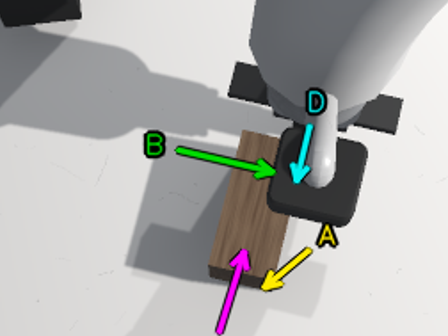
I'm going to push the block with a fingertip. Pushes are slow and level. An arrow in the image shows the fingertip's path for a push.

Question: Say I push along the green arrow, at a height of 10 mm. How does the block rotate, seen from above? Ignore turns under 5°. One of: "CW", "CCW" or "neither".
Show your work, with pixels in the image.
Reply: The push goes from [178, 150] to [272, 171].
In the image, it goes mostly right.
The center of mass is at [257, 211].
The push's line passes above the center of mass.
Pushing right, above the center of mass, turns it clockwise.
Answer: CW
